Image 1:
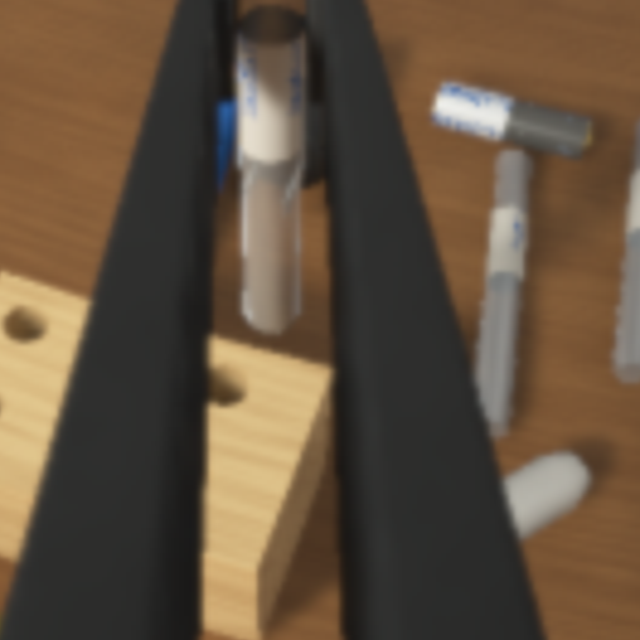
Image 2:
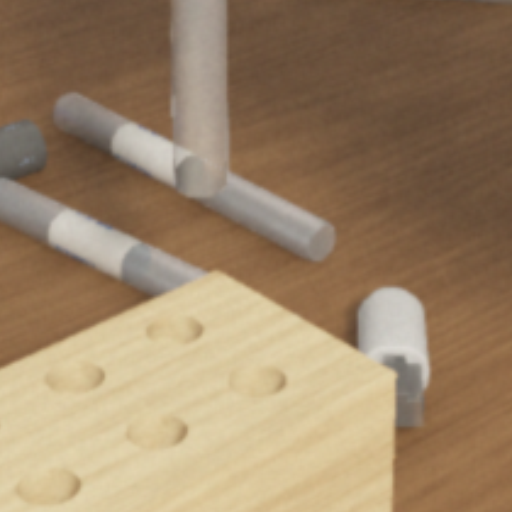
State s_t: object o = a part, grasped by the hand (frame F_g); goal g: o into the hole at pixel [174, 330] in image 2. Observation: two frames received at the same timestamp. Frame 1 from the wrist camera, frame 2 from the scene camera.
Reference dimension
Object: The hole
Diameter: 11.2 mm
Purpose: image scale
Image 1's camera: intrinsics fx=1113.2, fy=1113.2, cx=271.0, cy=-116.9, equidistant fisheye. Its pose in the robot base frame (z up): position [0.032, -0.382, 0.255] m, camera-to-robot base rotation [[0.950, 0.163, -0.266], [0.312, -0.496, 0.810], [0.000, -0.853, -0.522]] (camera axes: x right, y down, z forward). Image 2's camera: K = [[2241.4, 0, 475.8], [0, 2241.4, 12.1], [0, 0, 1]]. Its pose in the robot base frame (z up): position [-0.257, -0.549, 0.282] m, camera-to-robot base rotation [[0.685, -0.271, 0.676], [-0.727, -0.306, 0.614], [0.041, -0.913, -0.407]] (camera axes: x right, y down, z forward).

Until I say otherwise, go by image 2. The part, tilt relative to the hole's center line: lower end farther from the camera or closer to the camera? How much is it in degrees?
0°
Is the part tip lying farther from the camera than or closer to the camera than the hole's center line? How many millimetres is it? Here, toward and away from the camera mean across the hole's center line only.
9 mm farther
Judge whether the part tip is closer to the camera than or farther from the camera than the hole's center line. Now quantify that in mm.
9 mm farther
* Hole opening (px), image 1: [224, 385]
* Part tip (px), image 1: [271, 313]
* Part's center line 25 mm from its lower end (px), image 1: [271, 233]
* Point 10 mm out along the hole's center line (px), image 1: [222, 360]
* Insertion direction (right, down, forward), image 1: [0.00, 0.85, 0.52]
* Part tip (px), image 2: [200, 186]
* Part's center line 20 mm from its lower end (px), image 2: [199, 93]
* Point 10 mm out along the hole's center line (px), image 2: [173, 285]
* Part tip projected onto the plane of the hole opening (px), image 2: [202, 305]
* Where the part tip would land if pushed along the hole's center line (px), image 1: [271, 385]
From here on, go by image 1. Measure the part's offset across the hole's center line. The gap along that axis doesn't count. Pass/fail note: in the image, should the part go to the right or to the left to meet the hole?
To the left
